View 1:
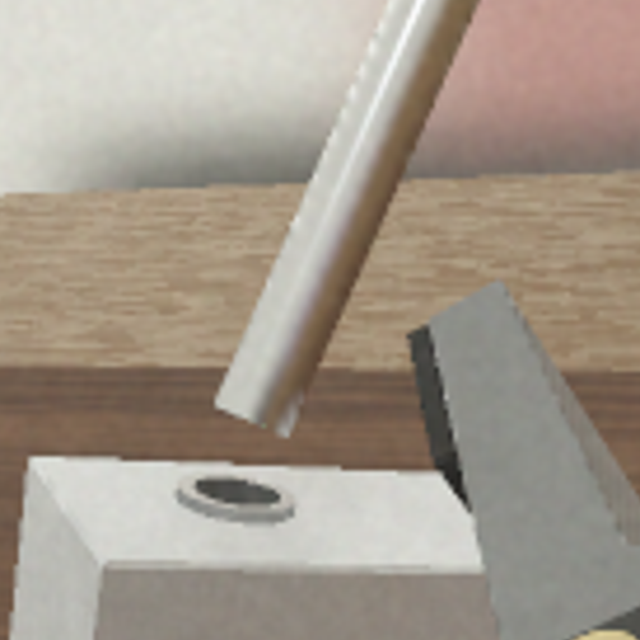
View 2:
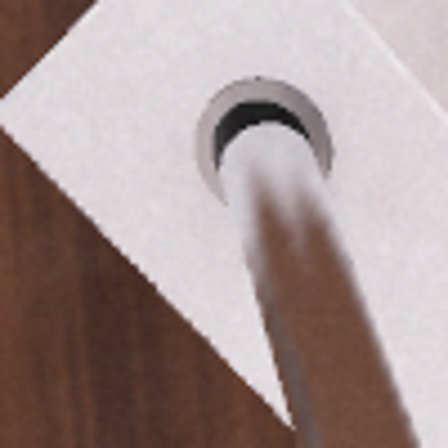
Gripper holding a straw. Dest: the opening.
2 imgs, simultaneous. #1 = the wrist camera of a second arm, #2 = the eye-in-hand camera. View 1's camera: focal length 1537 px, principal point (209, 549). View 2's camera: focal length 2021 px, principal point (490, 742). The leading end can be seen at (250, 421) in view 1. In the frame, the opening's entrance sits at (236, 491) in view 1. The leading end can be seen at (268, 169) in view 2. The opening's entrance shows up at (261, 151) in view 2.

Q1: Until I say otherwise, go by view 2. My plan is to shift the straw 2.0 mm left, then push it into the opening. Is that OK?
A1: Not yet. Tilt the straw's tail end 18 degrees left and 10 degrees up in the image, pivoting on its leading end. Then make that move, and guide it straight in.
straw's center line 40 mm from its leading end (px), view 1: (406, 64)
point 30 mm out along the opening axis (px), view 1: (279, 204)
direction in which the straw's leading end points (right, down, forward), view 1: [-0.40, 0.91, 0.08]
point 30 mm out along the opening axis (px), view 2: (190, 251)
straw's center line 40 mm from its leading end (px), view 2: (343, 399)
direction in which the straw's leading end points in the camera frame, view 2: [-0.22, -0.64, 0.74]
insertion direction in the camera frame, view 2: [0.09, -0.52, 0.85]
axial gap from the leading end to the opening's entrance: 7.2 mm
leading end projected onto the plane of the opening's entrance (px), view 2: (282, 148)
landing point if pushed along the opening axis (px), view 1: (240, 486)
